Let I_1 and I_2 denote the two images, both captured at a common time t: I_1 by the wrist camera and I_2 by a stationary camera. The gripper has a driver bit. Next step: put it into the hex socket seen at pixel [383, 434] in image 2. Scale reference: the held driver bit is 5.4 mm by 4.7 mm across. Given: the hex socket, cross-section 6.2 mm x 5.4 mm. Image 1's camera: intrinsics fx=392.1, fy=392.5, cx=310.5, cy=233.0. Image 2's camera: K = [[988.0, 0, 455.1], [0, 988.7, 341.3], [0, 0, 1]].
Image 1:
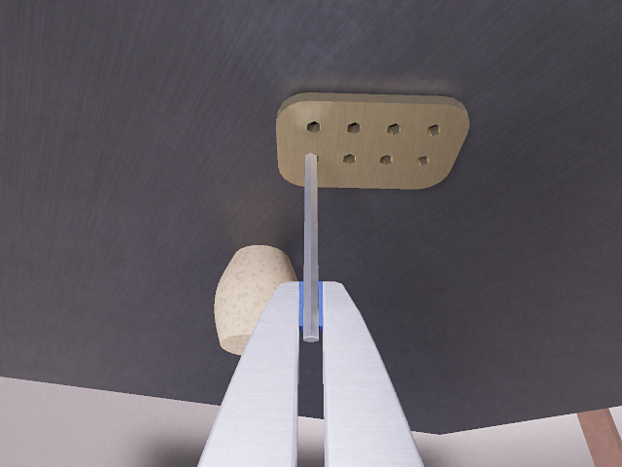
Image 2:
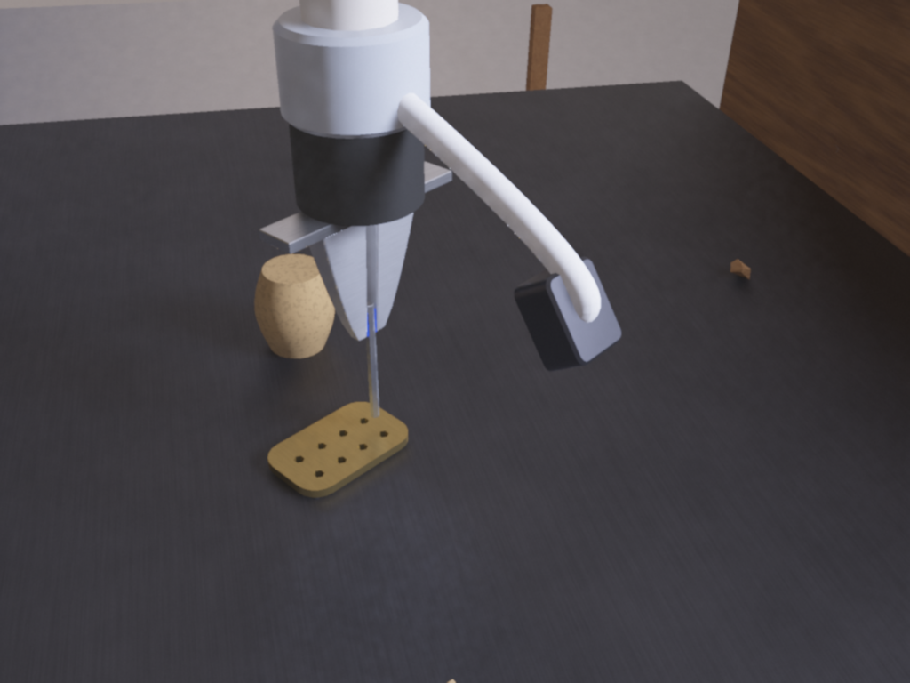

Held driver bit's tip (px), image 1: (311, 156)
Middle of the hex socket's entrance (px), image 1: (313, 127)
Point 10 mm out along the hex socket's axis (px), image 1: (313, 144)
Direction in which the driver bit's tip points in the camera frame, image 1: [0.00, -0.84, 0.55]
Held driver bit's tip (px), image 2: (375, 415)
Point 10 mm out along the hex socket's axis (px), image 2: (383, 420)
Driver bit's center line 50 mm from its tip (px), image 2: (371, 343)
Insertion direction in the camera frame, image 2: [-0.03, 0.83, 0.56]
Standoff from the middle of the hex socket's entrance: 8.6 mm
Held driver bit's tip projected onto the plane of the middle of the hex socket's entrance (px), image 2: (375, 427)
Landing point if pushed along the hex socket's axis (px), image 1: (311, 142)

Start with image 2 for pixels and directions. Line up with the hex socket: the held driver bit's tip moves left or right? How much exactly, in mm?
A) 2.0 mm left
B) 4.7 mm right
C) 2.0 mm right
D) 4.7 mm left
B

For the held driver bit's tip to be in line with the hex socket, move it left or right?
Right

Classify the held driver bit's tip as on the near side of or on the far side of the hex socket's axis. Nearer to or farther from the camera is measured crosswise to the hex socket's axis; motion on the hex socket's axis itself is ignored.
Far side

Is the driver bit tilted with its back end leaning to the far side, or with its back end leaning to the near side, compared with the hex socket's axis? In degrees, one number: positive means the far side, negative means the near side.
1

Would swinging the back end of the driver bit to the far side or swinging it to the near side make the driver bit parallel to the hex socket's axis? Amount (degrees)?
Near side, 1°

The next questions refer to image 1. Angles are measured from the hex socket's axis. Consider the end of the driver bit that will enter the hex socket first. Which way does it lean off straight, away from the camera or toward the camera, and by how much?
Toward the camera, 2°
